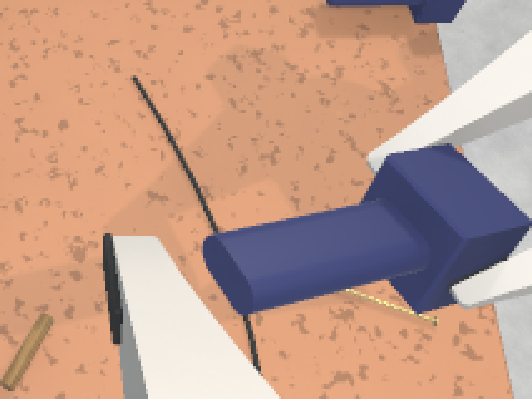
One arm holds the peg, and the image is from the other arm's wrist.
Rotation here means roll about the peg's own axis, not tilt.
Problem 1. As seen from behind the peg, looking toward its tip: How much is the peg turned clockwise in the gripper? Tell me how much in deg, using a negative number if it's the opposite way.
13
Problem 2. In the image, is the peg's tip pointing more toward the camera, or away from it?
toward
